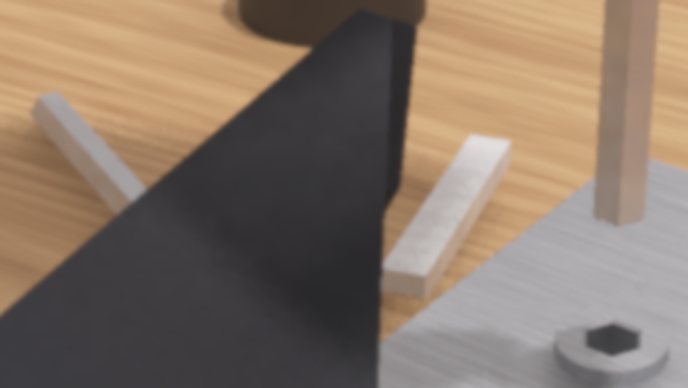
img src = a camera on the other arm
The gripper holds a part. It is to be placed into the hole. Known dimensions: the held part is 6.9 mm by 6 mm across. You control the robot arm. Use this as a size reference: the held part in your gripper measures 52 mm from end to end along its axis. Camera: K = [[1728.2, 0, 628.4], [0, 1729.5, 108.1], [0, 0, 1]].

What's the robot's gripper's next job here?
It's lined up and straight, so guide it straight in.
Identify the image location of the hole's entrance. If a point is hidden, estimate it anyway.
[612, 337]
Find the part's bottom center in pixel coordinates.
[618, 213]
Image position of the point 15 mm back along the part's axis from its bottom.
[625, 100]
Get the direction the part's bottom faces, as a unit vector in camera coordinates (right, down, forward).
[-0.06, 0.88, 0.46]
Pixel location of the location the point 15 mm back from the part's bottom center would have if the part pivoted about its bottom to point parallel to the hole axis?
[624, 100]
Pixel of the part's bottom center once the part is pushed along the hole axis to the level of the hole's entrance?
[611, 336]
